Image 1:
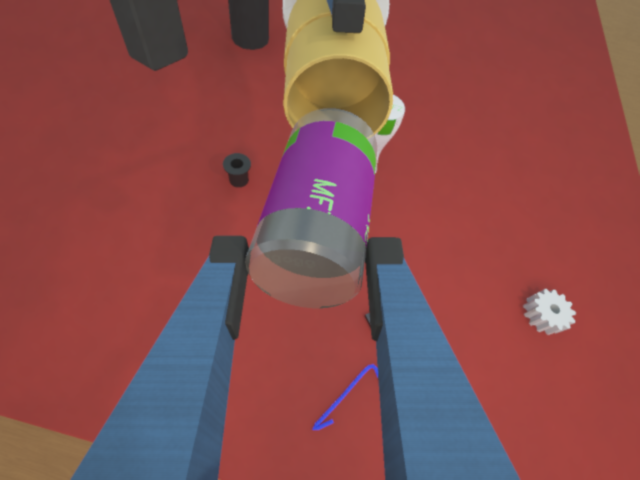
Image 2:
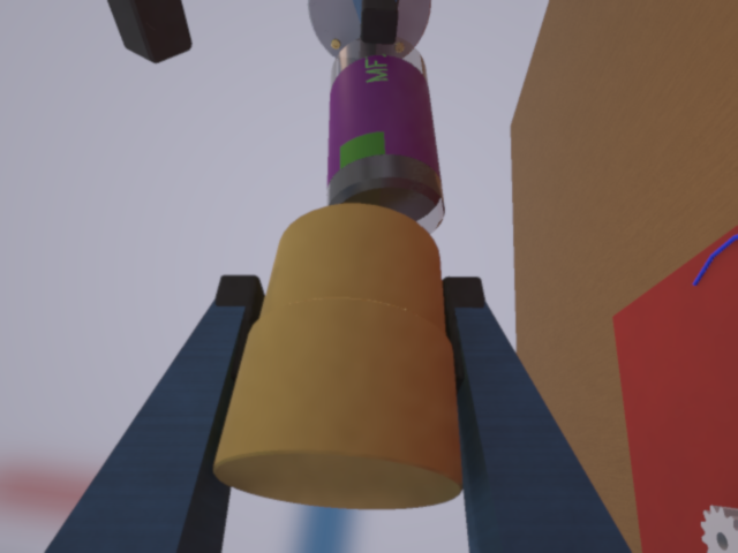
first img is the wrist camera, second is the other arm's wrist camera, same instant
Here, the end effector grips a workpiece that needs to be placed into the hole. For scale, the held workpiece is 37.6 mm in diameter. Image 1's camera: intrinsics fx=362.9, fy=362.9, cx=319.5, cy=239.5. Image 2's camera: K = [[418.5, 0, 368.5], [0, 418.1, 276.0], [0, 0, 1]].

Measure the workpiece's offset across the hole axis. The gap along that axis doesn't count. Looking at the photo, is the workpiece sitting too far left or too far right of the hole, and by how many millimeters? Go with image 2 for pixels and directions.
Too far right, 7 mm
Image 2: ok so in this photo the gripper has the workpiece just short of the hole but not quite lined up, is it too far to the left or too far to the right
too far to the right
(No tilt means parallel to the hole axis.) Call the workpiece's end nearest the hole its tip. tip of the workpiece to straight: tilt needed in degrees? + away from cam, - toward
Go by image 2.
-10°
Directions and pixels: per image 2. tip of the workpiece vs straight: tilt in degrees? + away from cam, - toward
+10°
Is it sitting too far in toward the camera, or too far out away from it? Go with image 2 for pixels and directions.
Too far in toward the camera
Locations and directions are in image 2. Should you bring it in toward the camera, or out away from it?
Out away from it
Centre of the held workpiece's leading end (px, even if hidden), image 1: (333, 145)
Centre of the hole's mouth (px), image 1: (338, 107)
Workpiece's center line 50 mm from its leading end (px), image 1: (312, 234)
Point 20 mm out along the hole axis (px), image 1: (339, 138)
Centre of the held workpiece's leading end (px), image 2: (385, 222)
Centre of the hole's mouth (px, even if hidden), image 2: (358, 262)
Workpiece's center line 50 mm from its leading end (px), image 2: (380, 111)
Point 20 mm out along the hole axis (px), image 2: (363, 215)
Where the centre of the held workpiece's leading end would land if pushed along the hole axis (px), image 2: (384, 260)
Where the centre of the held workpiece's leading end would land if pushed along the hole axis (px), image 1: (333, 120)
